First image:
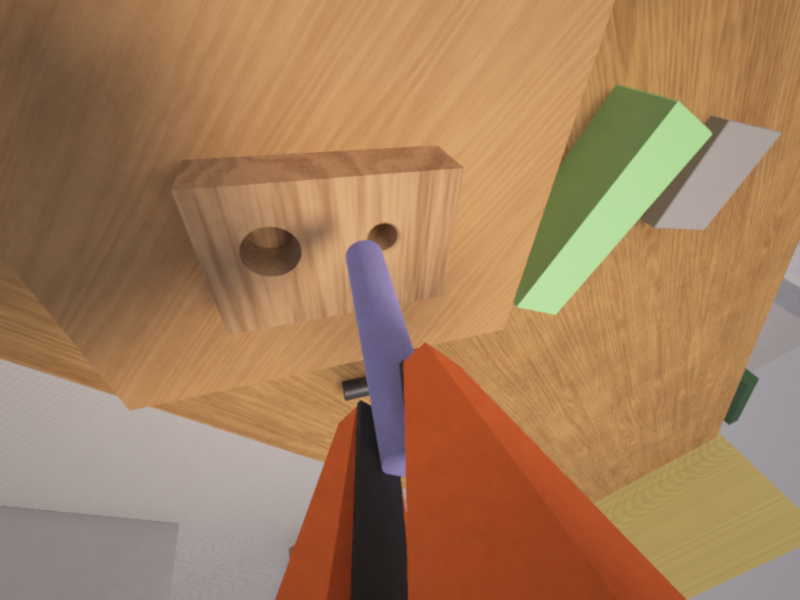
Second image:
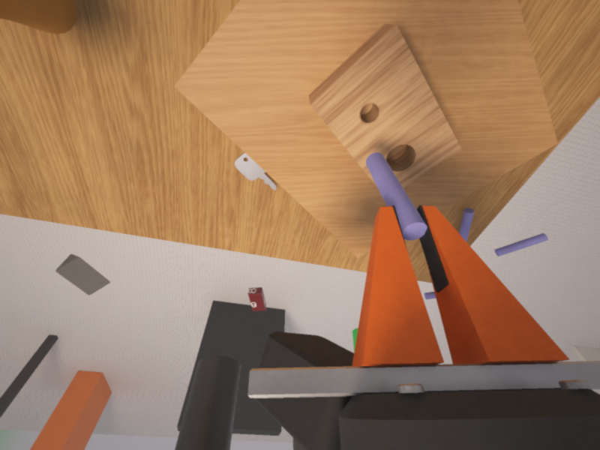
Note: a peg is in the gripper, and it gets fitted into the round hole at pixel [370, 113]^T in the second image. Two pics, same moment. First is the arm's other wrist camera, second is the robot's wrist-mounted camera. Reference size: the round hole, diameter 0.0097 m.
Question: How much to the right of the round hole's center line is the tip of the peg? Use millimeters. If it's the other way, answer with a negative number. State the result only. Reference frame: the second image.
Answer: -0.4

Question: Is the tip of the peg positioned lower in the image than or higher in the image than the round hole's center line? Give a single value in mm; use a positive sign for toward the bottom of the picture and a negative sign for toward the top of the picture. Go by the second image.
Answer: 15.1

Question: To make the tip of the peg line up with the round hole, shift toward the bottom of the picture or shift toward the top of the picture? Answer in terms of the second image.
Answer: up

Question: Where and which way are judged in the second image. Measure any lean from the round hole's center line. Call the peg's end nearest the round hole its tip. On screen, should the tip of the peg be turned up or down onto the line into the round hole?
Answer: down
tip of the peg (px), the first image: (364, 256)
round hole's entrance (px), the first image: (383, 238)
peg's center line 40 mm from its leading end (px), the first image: (400, 405)
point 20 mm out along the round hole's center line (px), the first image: (403, 277)
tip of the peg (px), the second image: (374, 160)
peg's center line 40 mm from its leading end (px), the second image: (405, 215)
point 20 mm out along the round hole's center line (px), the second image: (380, 126)
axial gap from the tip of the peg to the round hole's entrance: 22.6 mm
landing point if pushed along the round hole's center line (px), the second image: (364, 142)
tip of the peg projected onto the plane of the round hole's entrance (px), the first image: (345, 211)
